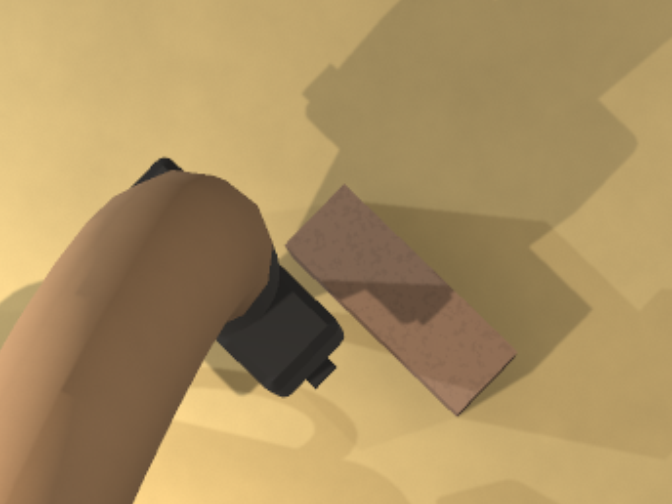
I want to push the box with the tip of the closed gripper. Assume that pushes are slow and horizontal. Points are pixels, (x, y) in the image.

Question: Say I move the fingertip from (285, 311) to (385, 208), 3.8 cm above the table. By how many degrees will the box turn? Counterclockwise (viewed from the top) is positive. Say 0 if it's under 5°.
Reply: -41
